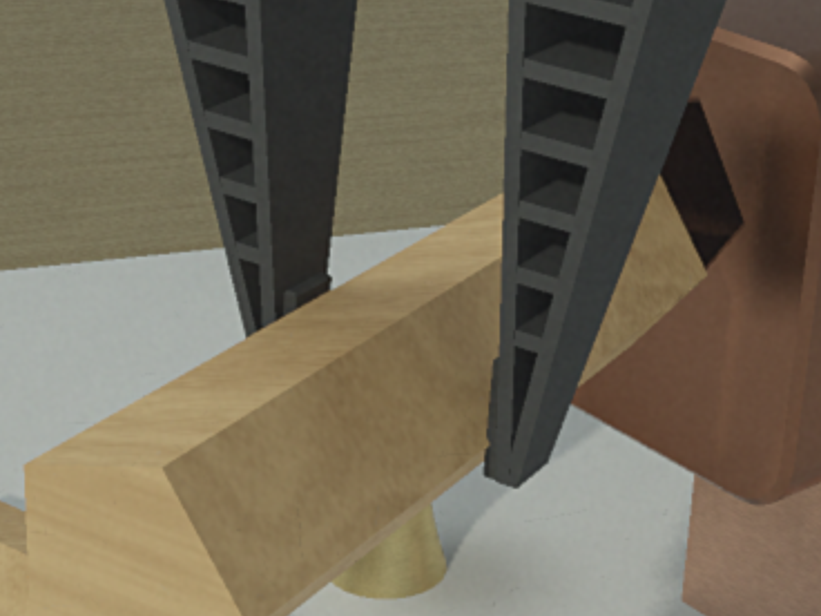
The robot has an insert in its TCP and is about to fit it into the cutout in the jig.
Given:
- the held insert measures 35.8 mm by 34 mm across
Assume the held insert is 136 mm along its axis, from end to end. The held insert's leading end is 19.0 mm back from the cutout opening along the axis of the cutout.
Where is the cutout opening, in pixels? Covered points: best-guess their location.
(664, 190)

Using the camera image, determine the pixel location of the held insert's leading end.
(612, 247)

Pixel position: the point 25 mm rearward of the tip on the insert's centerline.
(547, 291)

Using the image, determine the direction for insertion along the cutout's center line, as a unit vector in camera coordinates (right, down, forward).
[0.75, -0.26, 0.61]

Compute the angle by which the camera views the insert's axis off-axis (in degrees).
32

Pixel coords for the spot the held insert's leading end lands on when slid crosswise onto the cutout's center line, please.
(589, 210)

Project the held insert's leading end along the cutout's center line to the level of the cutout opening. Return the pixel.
(688, 227)

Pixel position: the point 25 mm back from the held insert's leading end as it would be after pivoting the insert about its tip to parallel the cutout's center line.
(506, 277)

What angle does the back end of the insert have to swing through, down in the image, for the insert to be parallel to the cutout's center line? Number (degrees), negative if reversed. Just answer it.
-10

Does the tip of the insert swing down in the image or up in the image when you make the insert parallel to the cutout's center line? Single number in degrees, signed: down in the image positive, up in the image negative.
10

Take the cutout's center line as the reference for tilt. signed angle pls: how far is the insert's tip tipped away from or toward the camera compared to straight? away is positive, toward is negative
+19°

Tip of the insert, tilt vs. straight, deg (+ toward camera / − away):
-19°

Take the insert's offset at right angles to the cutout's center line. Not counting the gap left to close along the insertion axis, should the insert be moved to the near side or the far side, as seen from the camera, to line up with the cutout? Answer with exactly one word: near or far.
far

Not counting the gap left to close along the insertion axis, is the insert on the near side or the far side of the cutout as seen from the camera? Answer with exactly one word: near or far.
near

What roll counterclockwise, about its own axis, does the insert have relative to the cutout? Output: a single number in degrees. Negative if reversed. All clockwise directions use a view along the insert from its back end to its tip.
-2

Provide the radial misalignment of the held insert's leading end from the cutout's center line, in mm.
8
